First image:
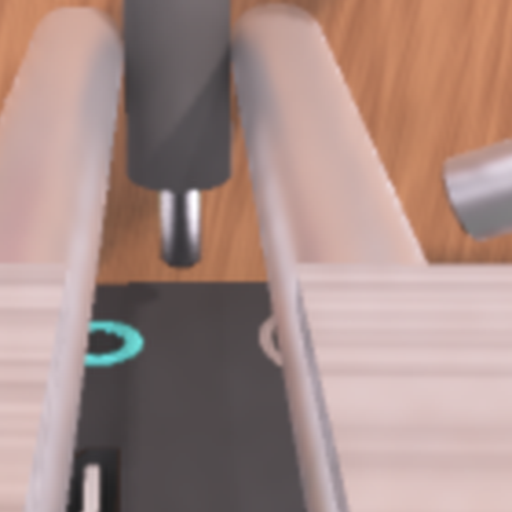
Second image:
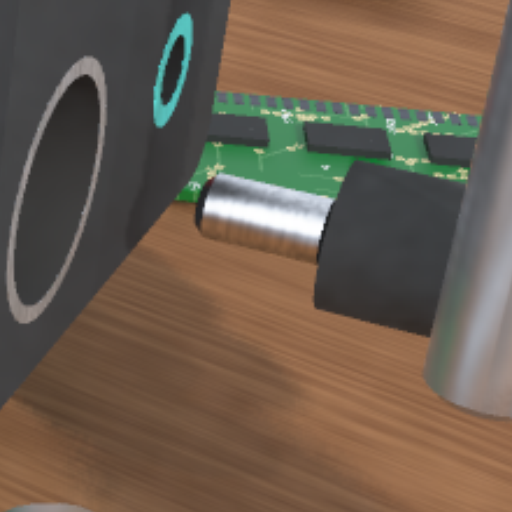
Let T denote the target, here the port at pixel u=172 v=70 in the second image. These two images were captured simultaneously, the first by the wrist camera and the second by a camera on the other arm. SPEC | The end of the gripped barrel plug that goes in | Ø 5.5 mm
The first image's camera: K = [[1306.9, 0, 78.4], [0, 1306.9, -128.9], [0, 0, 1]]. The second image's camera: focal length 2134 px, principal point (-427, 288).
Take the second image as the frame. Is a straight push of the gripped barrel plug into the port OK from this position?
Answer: No. Shift the gripped barrel plug 10.3 mm toward the top of the picture and 6.3 mm away from the viewer. Then slide it straight in.
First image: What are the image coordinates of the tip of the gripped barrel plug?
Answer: (180, 261)
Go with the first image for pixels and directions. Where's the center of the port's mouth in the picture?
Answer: (98, 342)
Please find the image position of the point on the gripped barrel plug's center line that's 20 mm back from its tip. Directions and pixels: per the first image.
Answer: (177, 99)
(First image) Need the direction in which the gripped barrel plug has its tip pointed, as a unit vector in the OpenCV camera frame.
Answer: [0.03, 0.99, 0.13]
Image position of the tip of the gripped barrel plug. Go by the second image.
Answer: (202, 203)
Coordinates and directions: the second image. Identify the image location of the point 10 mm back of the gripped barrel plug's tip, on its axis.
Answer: (324, 231)
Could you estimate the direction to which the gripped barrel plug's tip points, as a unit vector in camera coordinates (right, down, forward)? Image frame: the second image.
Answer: [-0.86, -0.25, 0.45]
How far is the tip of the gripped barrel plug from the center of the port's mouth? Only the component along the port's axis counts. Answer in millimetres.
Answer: 6.5 mm
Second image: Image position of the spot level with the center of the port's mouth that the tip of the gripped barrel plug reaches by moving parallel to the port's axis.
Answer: (125, 185)
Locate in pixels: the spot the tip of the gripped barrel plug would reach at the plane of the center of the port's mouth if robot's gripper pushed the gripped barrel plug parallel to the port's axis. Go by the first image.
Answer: (181, 313)
